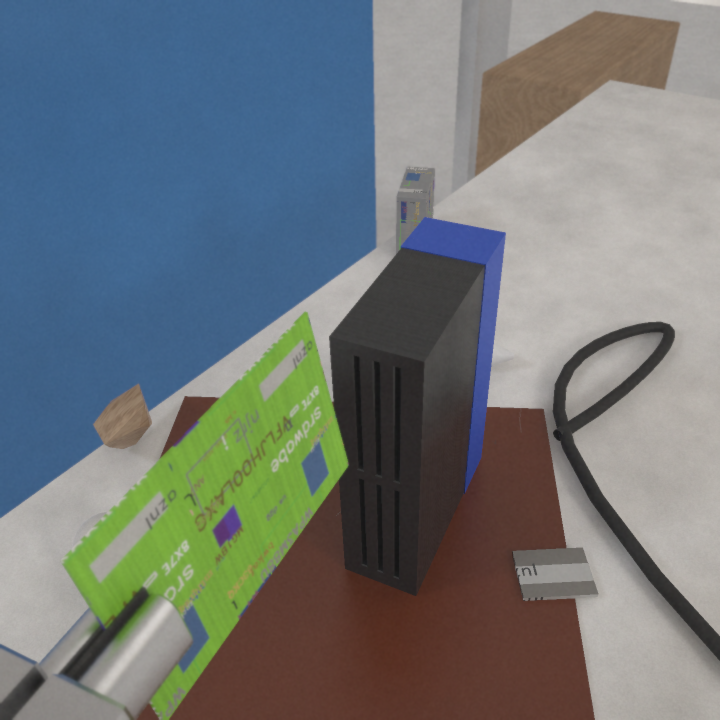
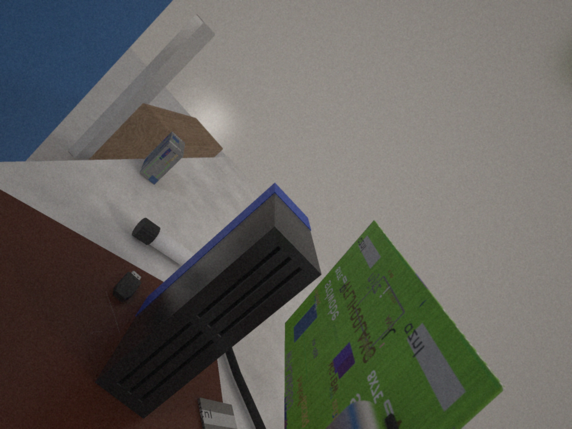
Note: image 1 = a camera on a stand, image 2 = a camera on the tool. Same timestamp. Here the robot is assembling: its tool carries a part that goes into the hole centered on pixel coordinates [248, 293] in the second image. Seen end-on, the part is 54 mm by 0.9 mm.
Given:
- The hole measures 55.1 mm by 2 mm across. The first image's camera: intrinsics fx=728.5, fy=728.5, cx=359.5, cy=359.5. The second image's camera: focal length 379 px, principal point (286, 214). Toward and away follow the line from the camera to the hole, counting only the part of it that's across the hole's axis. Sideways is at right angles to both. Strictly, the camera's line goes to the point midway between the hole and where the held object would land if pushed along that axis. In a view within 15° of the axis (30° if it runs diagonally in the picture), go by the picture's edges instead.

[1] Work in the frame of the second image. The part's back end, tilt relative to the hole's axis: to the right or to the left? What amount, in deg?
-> 1 degree left
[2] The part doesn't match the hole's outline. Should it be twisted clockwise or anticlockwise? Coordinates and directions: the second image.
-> clockwise
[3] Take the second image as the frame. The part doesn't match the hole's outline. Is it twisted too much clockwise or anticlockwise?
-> anticlockwise
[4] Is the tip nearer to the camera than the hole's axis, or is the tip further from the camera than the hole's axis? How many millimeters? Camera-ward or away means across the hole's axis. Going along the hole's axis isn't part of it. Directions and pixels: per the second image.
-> 27.0 mm nearer
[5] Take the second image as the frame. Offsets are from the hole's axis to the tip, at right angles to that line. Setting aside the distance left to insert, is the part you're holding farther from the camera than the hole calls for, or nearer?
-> Nearer
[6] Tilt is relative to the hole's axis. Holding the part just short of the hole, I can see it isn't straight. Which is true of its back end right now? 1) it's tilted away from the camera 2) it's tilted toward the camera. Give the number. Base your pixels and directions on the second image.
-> 2
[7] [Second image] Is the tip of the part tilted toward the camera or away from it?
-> away
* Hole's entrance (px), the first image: (377, 423)
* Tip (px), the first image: (328, 393)
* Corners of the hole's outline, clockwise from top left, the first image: (373, 362), (379, 364), (380, 476), (375, 474)
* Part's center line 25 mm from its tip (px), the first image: (280, 451)
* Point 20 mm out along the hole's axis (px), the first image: (352, 461)
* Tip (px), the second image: (328, 274)
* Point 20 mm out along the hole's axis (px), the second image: (245, 316)
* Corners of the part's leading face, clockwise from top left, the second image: (371, 222), (373, 224), (288, 321), (286, 320)
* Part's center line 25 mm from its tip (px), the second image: (336, 307)
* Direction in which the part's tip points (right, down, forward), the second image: [0.00, -0.28, 0.96]
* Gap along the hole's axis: 36.0 mm
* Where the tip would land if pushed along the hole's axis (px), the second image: (318, 239)
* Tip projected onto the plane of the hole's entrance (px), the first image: (380, 323)
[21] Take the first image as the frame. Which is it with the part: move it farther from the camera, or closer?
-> Move it farther from the camera, 40.3 mm.
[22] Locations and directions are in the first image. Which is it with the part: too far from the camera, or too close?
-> Too close to the camera, 40.3 mm.
